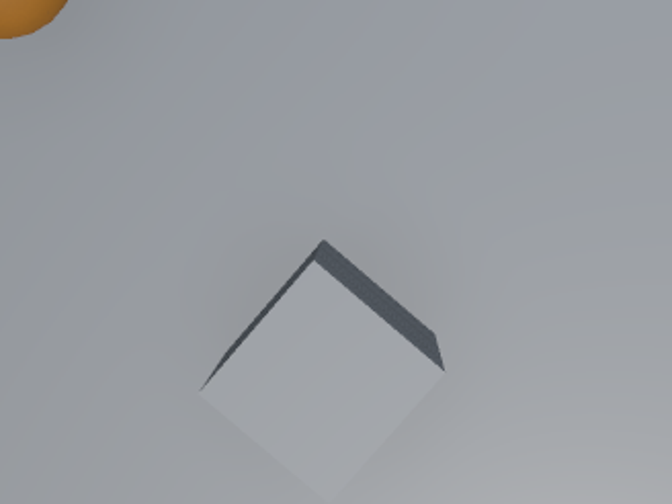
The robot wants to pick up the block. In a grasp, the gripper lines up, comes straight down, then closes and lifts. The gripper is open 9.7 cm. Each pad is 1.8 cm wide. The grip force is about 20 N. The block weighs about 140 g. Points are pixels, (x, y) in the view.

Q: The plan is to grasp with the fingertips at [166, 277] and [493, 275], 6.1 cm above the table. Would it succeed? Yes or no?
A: No
